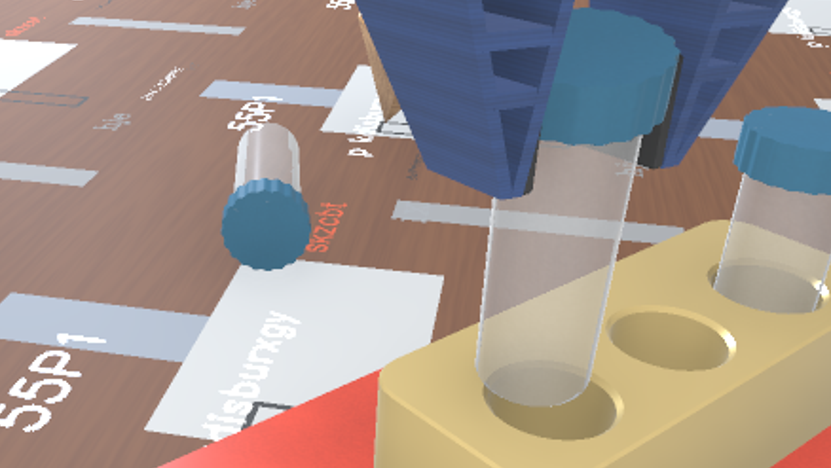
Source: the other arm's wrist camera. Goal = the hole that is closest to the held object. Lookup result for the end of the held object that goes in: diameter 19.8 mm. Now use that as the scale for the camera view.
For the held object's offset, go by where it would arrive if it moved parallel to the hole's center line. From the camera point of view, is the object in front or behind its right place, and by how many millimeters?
Behind, 5 mm
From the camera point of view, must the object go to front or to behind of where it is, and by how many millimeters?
To front, 5 mm
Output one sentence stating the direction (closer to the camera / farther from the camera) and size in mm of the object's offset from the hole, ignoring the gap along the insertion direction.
The object is 5 mm farther from the camera.
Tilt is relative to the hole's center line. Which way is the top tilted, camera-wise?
Toward the camera.
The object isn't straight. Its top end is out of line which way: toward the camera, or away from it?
toward
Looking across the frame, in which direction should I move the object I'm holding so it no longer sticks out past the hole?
To the right.
